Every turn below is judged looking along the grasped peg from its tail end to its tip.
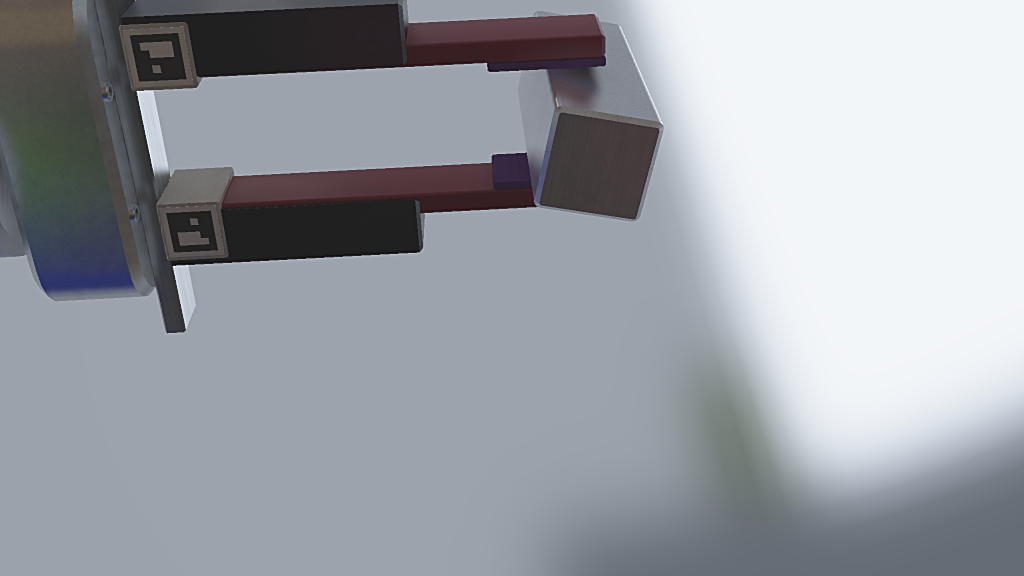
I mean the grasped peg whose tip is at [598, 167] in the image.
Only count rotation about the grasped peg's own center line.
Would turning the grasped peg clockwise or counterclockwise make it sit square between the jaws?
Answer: Clockwise
